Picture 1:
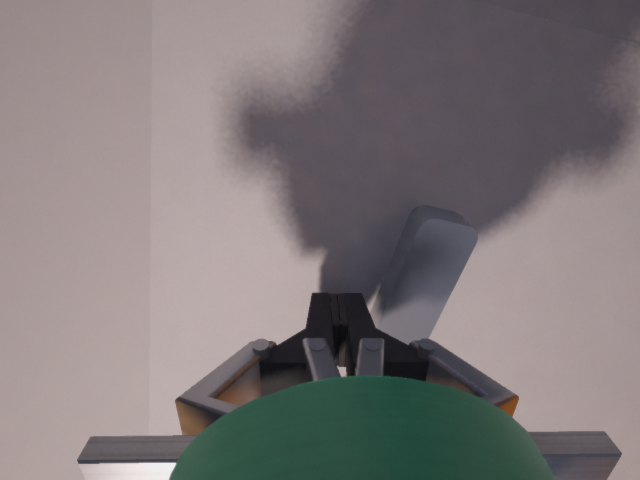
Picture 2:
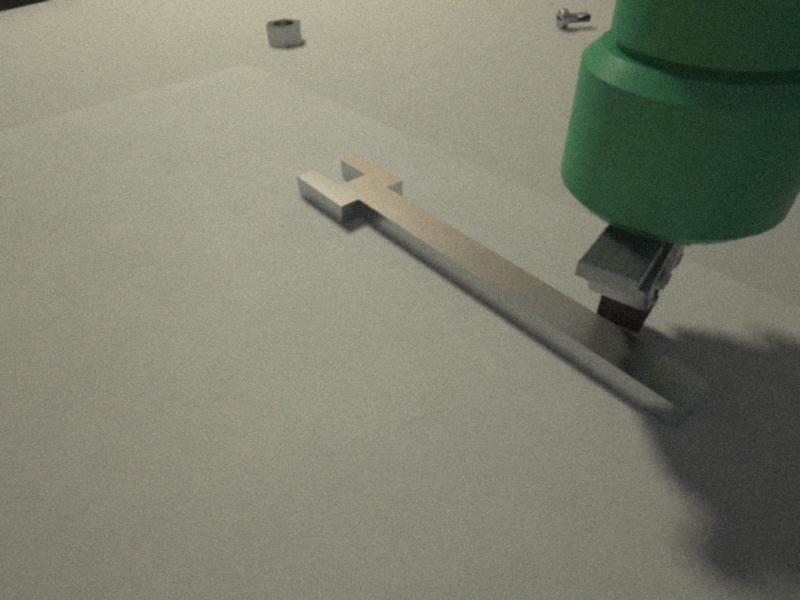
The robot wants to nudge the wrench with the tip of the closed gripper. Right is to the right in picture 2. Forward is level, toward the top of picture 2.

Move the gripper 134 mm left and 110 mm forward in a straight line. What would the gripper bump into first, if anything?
The wrench
